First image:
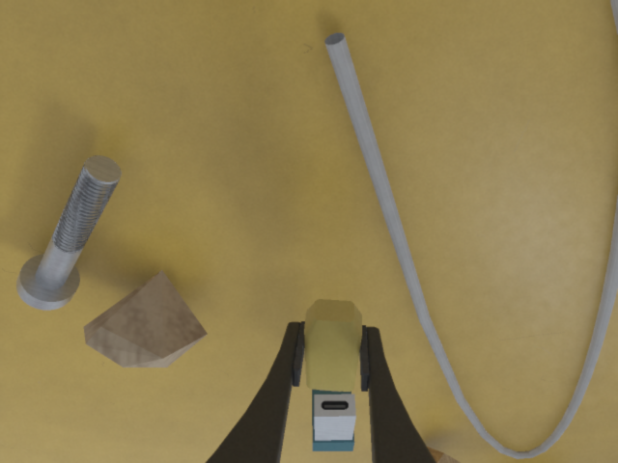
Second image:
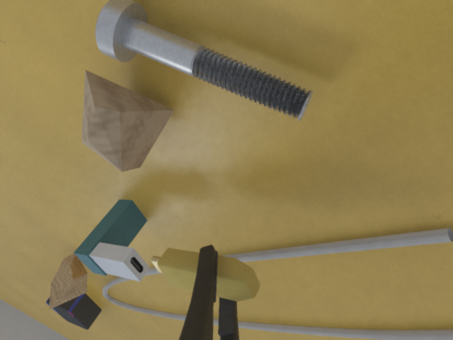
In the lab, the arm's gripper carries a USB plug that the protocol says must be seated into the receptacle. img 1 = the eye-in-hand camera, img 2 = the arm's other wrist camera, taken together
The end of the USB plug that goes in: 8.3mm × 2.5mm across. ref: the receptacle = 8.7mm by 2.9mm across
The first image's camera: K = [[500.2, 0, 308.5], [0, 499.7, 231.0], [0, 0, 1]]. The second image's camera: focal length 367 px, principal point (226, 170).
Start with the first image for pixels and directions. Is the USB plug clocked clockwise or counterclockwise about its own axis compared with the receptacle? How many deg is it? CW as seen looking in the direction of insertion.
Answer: clockwise, 5°
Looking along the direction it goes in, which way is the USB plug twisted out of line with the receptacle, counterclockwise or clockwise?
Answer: It's twisted 5° clockwise out of line.
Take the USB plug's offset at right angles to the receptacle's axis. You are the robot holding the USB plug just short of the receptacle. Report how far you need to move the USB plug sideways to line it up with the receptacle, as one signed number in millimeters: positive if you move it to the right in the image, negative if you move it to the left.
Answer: +1.8 mm
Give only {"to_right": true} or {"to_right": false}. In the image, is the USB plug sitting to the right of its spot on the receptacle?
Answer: {"to_right": false}
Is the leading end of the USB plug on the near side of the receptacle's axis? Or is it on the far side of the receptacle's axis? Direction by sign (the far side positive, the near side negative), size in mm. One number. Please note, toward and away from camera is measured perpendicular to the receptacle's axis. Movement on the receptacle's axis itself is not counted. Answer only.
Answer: +0.9
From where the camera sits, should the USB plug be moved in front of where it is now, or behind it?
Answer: in front
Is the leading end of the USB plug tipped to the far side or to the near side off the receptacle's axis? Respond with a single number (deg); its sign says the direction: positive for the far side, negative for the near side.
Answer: 0
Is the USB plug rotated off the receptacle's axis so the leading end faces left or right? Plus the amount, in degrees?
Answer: 0°
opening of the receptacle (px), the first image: (334, 405)
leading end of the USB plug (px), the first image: (330, 387)
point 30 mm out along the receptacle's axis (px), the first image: (338, 362)
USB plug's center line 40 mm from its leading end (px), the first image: (333, 317)
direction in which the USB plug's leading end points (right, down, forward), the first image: [0.01, 0.64, 0.76]
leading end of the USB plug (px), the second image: (156, 264)
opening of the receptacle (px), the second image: (137, 264)
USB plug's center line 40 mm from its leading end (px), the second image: (243, 281)
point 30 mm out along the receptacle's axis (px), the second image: (193, 276)
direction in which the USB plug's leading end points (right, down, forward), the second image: [-0.81, 0.01, 0.58]
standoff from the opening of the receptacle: 11.6 mm
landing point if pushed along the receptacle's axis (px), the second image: (136, 260)
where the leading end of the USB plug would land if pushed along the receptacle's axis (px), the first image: (329, 402)
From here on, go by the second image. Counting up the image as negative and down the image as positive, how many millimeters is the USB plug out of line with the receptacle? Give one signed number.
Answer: -1.7 mm
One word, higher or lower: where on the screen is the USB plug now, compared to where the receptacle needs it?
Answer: higher
